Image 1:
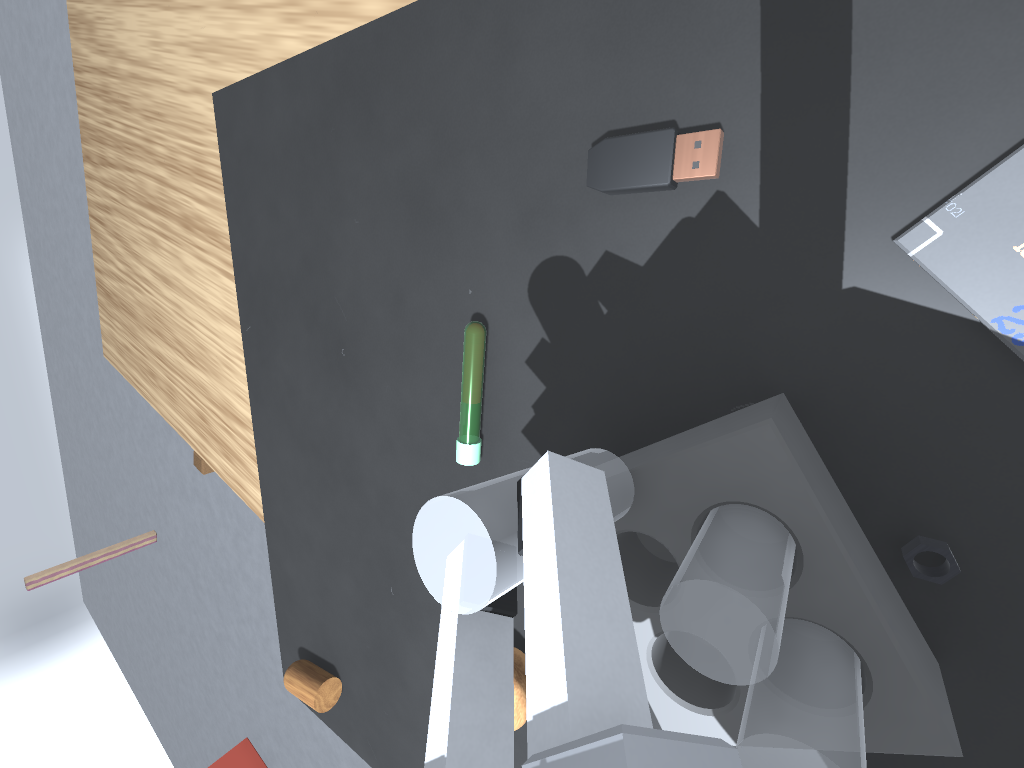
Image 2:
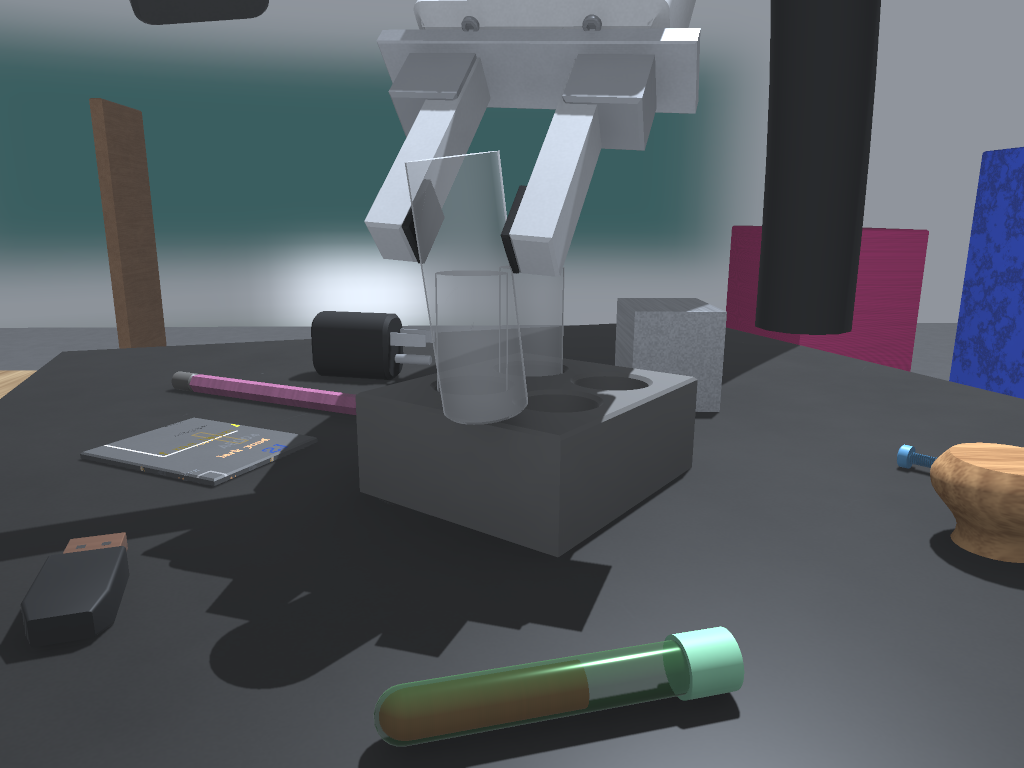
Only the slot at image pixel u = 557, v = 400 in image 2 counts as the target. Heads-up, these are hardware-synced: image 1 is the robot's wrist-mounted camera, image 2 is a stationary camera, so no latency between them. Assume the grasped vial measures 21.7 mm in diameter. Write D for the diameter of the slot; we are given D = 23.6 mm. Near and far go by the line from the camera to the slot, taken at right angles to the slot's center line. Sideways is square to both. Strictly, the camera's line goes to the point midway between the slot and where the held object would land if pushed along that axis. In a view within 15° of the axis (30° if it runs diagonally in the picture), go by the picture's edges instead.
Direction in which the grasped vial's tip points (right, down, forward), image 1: [0.60, -0.03, 0.80]
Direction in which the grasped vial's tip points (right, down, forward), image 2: [0.11, 0.94, 0.32]
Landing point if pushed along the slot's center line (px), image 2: (486, 420)
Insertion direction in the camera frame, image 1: [0.57, -0.18, 0.80]
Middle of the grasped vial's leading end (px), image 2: (486, 409)
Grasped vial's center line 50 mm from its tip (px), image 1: (492, 535)
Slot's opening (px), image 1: (639, 571)
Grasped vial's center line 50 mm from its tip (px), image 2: (459, 210)
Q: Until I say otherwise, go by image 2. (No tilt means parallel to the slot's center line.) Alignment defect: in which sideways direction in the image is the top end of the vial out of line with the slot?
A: Left
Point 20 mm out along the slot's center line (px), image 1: (612, 610)
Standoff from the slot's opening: 3 mm
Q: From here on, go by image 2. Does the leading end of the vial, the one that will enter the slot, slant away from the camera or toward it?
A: away
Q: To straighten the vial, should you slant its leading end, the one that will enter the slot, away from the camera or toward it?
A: toward
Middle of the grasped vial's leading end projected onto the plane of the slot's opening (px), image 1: (604, 481)
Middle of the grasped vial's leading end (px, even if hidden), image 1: (600, 484)
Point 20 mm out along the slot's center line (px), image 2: (558, 330)
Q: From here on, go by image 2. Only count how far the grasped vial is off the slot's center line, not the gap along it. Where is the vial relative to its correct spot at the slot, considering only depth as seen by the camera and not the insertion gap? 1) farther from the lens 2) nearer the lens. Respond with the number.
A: 2
